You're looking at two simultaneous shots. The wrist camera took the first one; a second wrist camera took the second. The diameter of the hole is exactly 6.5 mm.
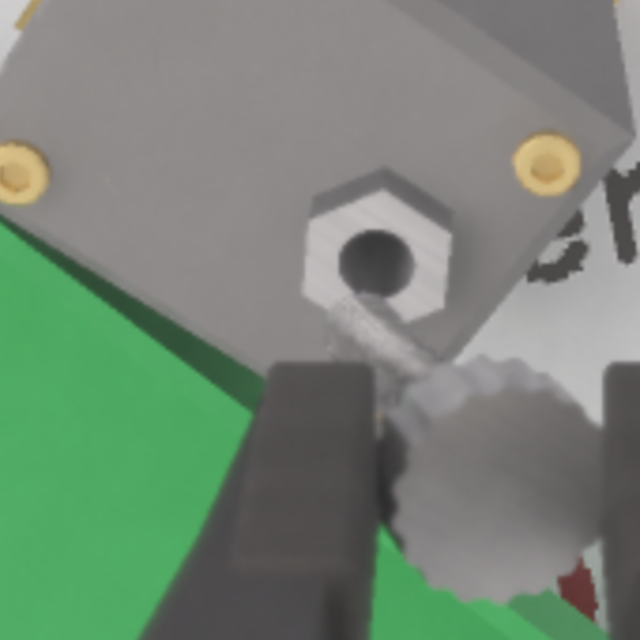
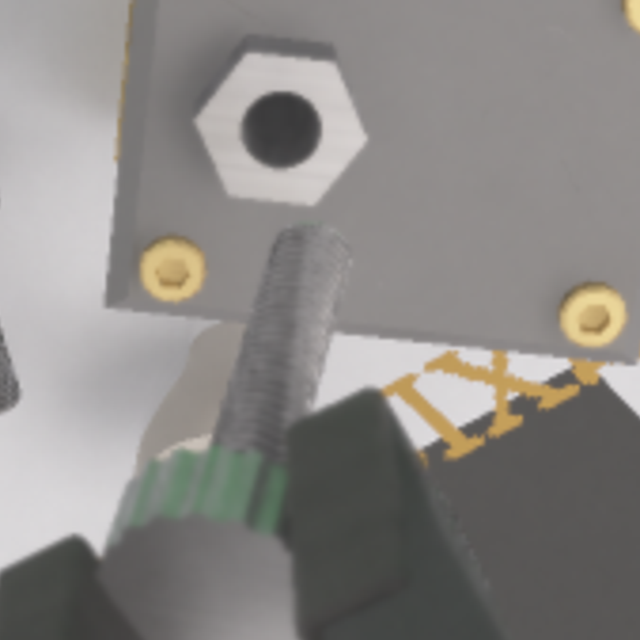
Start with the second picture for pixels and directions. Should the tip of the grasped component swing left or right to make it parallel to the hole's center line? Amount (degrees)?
13° left
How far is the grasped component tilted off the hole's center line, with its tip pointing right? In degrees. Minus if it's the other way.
+13
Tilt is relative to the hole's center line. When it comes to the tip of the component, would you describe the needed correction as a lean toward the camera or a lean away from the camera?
Away
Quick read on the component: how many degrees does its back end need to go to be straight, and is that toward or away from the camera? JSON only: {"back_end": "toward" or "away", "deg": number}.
{"back_end": "toward", "deg": 16}
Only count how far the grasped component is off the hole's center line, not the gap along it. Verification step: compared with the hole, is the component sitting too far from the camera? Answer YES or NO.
YES
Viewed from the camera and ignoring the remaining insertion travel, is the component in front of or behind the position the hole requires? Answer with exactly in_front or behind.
behind
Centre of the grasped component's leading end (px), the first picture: (360, 329)
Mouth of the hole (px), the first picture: (376, 264)
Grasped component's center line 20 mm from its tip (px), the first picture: (439, 420)
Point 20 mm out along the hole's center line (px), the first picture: (363, 379)
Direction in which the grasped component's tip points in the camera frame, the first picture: [-0.32, -0.27, 0.91]
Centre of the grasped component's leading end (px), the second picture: (312, 251)
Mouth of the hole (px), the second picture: (281, 130)
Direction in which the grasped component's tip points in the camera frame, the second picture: [0.21, -0.66, 0.72]
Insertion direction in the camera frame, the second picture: [0.00, -0.43, 0.90]
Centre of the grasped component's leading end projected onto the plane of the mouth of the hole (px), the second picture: (304, 163)
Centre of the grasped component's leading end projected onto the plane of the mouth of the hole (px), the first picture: (372, 228)
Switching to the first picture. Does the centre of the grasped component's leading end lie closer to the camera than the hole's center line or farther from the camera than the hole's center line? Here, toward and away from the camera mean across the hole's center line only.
Closer
